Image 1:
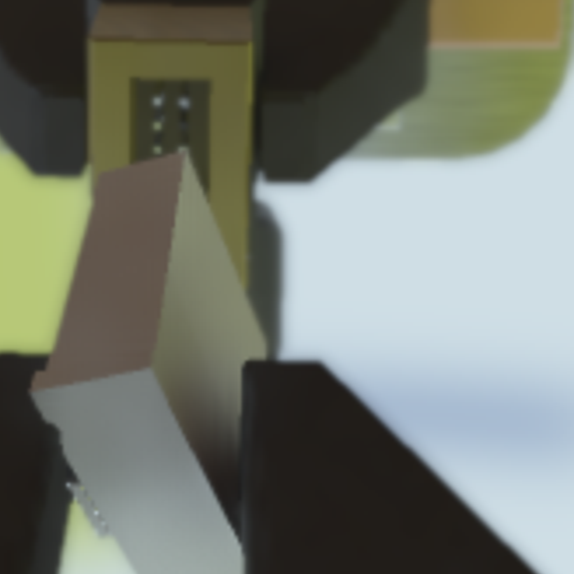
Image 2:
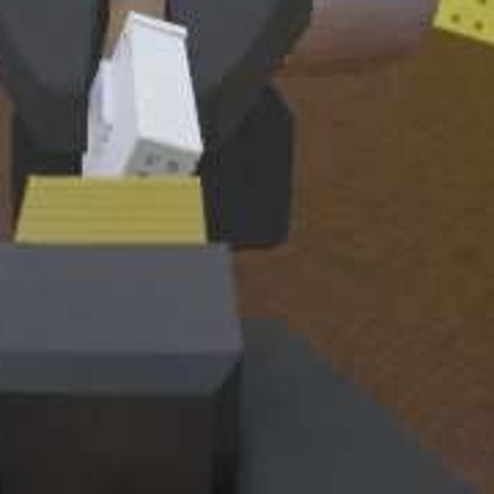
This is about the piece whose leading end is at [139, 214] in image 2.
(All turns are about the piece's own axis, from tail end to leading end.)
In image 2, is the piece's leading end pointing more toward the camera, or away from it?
Toward
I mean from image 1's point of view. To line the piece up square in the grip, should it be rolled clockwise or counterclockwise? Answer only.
Clockwise
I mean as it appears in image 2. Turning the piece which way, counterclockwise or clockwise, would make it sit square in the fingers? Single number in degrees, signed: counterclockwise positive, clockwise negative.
20
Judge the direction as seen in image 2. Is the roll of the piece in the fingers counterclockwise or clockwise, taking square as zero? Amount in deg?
Clockwise, 20°
